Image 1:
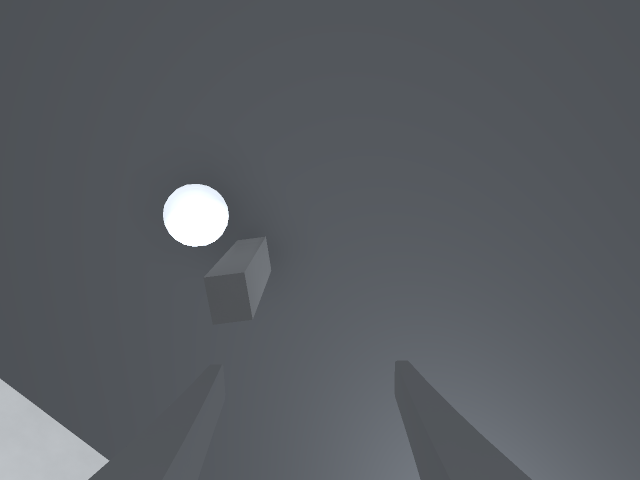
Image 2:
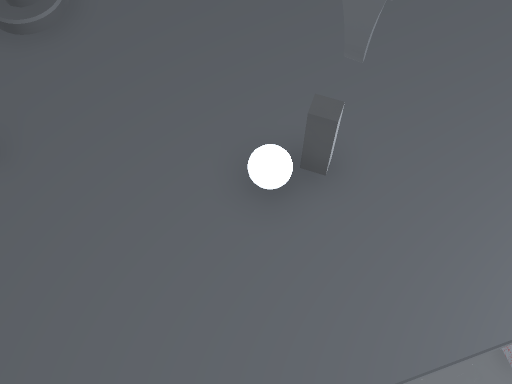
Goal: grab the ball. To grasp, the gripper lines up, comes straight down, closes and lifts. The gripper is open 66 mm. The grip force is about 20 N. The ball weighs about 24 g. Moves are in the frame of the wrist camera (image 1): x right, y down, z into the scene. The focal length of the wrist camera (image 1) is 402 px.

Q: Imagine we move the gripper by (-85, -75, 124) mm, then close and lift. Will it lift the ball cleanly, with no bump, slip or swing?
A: Yes.

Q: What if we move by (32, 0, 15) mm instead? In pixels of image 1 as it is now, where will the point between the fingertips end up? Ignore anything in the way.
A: (385, 366)

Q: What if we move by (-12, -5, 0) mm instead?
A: (278, 365)
